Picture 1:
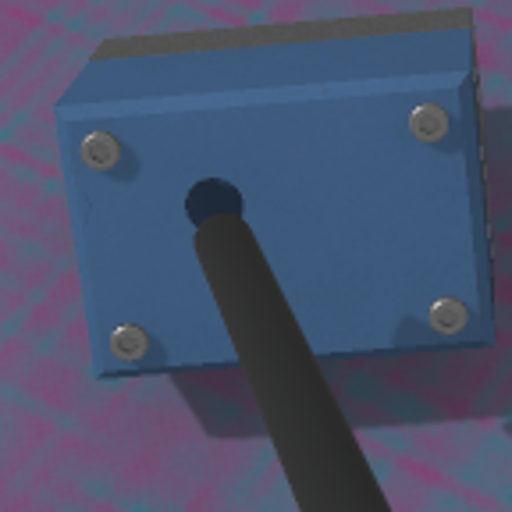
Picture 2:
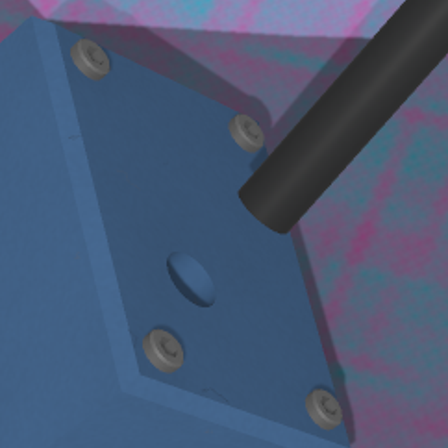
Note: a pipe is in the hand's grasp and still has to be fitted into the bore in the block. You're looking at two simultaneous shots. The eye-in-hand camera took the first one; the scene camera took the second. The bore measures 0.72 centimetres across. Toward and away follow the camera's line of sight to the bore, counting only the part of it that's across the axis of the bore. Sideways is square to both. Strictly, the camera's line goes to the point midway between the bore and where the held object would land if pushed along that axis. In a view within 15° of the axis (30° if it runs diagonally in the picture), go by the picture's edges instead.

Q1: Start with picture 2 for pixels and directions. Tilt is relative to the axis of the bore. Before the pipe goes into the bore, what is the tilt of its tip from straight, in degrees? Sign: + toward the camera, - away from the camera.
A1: +10.7°

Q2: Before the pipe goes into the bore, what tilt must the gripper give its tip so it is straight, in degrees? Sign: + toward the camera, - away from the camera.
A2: -10.7°

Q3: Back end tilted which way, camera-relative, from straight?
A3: Away from the camera.

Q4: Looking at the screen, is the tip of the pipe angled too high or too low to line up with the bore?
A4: Too low

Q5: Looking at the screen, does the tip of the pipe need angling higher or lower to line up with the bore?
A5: Higher

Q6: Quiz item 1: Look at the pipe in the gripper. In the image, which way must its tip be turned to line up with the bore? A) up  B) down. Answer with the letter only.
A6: A

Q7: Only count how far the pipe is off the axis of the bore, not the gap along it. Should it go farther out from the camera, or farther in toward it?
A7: Farther in toward the camera, 2.3 mm.

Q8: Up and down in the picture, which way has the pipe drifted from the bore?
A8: Up

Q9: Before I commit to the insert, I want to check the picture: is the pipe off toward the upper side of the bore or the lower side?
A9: It's off toward the upper side in the picture.
